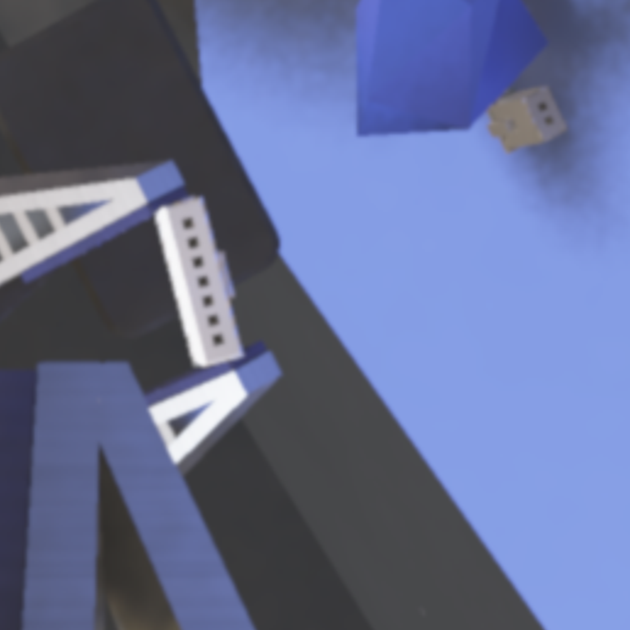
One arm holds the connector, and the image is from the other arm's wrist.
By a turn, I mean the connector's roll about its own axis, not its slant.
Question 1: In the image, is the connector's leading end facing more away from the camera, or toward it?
Toward

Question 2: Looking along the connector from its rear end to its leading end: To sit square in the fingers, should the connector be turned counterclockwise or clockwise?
Clockwise

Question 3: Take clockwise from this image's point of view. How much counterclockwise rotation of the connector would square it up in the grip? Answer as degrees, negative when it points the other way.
13

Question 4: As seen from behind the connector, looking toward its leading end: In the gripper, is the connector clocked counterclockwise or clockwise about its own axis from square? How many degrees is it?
Counterclockwise, 13°

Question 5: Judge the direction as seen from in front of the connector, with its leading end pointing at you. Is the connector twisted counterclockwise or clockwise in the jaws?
Clockwise
